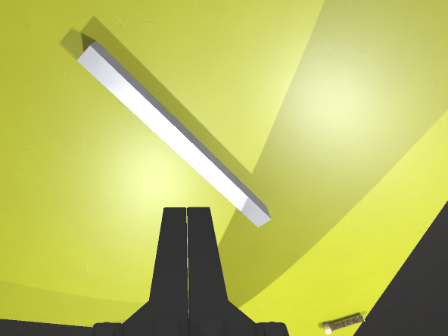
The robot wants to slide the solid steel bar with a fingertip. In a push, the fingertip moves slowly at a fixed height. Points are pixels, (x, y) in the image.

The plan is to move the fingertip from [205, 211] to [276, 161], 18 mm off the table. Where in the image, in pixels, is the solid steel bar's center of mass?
[187, 145]

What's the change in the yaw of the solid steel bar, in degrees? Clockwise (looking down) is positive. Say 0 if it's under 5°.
-29
